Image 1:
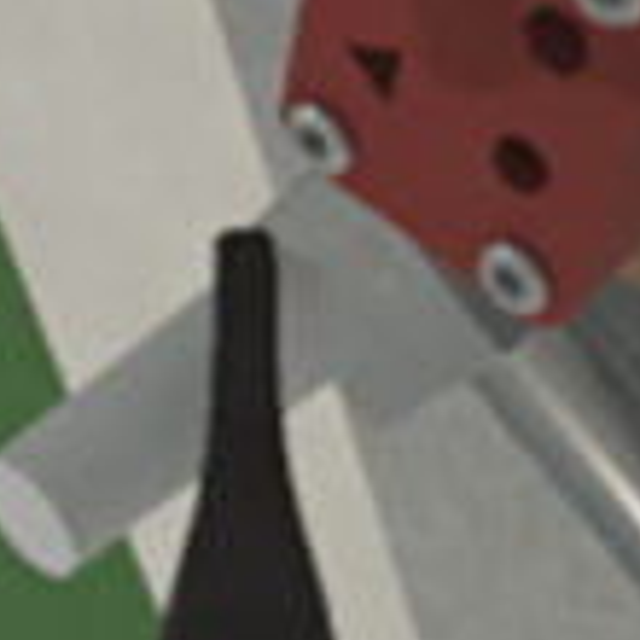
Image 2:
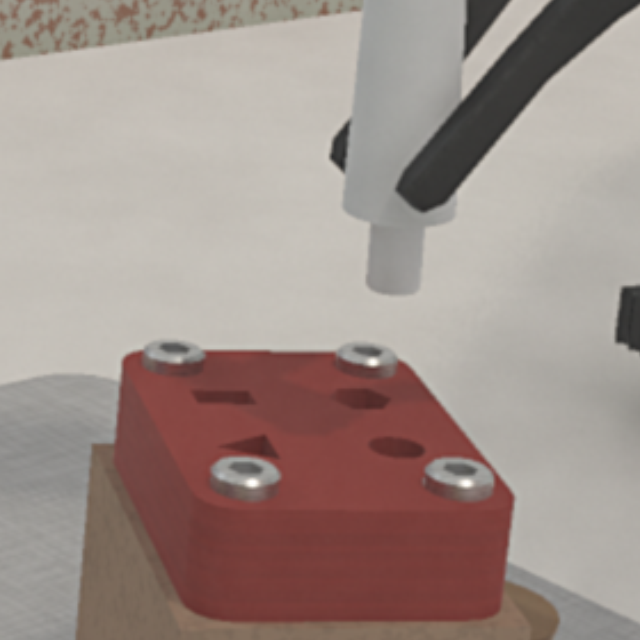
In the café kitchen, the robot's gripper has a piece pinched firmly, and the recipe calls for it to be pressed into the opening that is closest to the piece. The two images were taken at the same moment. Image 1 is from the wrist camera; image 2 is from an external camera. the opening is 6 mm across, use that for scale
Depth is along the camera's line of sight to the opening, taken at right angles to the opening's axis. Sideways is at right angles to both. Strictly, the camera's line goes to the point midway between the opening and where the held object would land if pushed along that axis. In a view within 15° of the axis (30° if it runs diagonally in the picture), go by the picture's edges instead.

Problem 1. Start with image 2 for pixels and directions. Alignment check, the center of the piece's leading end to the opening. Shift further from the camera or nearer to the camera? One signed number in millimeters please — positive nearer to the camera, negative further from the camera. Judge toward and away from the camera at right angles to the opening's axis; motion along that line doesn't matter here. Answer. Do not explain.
0
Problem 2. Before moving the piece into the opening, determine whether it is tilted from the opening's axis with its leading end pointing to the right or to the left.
Right
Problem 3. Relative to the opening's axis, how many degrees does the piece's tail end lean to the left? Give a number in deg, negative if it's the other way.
+1.9
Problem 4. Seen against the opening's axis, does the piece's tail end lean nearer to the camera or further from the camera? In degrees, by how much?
Nearer, 1.2 degrees
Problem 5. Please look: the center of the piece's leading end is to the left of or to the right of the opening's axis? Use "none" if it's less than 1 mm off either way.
Left
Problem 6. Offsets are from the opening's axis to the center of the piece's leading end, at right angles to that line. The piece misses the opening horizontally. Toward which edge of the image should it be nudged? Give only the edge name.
right
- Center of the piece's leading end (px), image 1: (372, 254)
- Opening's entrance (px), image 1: (519, 165)
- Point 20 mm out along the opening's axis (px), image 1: (367, 295)
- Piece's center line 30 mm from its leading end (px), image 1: (92, 468)
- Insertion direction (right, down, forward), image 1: [0.66, -0.48, 0.57]
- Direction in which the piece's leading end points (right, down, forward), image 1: [0.69, -0.47, 0.55]
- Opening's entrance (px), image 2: (396, 447)
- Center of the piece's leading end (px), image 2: (393, 287)
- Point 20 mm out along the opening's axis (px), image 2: (417, 263)
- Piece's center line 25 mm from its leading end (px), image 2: (410, 49)
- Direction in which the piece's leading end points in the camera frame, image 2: [-0.05, 0.96, 0.26]
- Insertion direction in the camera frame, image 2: [-0.08, 0.97, 0.25]
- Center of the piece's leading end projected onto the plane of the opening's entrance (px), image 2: (375, 444)
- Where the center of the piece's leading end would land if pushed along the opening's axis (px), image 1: (501, 145)
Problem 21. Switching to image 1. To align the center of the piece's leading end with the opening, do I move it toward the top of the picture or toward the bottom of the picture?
Down
